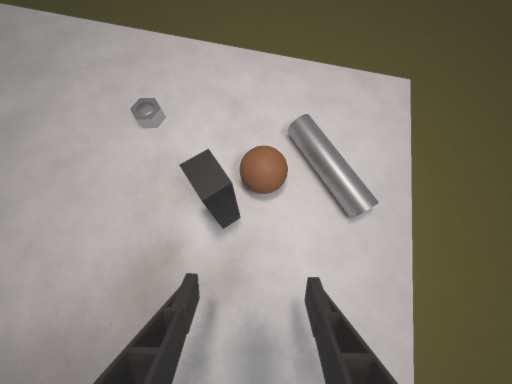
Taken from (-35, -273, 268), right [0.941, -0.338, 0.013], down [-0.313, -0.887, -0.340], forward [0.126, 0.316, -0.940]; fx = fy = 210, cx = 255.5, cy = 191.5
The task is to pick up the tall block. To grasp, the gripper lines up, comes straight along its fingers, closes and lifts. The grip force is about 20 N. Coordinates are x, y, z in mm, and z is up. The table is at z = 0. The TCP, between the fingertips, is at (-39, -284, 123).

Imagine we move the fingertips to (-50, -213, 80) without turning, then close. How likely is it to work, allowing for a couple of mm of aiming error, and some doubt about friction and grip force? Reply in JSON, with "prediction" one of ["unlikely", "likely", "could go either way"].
{"prediction": "unlikely"}

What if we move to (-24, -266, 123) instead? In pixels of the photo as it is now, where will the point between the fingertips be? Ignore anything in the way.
(264, 251)

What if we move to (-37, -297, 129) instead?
(263, 309)

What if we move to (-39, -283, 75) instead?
(252, 281)

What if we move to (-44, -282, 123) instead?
(243, 287)

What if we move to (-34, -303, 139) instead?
(274, 322)

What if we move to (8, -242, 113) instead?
(291, 207)

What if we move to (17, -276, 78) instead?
(310, 250)
